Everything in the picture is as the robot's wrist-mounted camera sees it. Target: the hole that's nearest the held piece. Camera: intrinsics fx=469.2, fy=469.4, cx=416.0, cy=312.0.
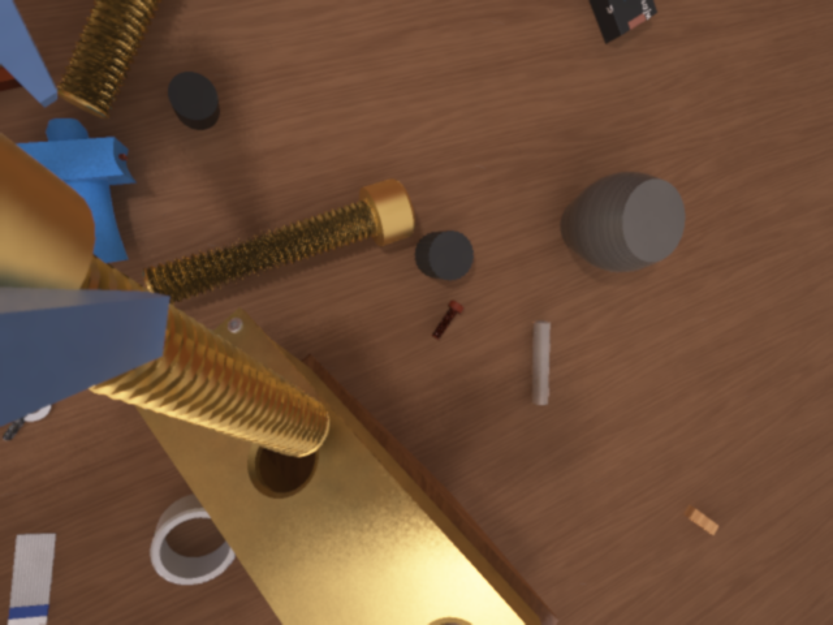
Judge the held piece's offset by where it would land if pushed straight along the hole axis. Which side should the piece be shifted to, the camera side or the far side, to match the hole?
The far side, 3.3 mm.
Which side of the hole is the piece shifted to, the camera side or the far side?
The camera side, 3.3 mm.
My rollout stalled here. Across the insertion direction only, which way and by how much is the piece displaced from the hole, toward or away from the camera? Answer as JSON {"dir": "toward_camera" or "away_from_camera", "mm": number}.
{"dir": "toward_camera", "mm": 3.3}
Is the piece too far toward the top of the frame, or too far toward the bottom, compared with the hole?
Too far toward the top
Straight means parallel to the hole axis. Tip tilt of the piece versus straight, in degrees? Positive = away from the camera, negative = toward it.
-1.6°
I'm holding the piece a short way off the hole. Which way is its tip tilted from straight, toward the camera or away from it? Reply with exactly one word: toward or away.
toward
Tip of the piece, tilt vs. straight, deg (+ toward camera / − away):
1.6°
